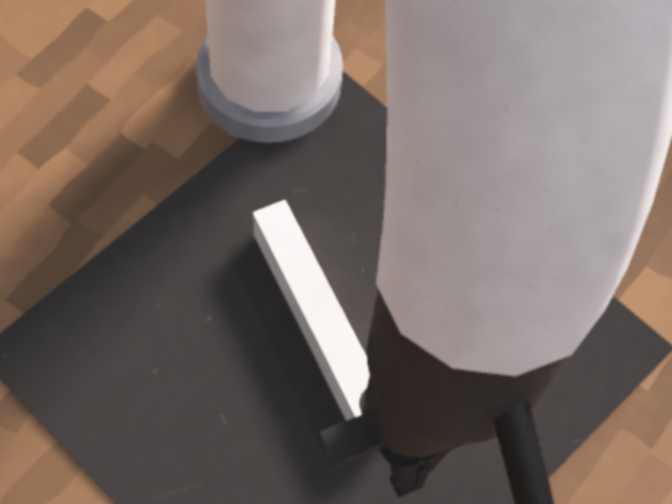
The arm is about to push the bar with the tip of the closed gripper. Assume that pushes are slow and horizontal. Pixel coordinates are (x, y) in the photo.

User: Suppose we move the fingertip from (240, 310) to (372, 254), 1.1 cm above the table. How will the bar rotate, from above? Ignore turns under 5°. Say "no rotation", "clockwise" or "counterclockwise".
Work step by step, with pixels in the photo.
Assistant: In the photo, it goes mostly right.
The center of mass is at (321, 321).
The push's line passes above the center of mass.
Pushing right, above the center of mass, turns it clockwise.
Answer: clockwise
